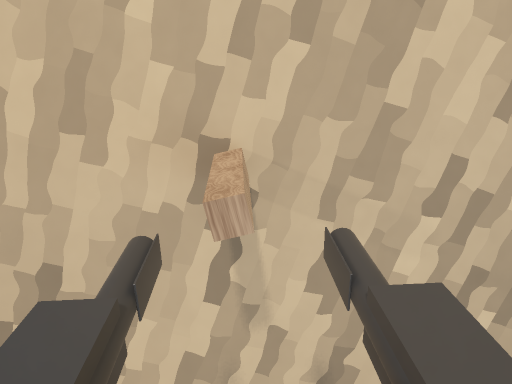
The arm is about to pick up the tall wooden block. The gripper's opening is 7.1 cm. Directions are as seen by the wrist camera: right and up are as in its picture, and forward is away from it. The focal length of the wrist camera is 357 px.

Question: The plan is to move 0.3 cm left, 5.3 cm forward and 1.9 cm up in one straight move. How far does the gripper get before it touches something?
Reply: All the way
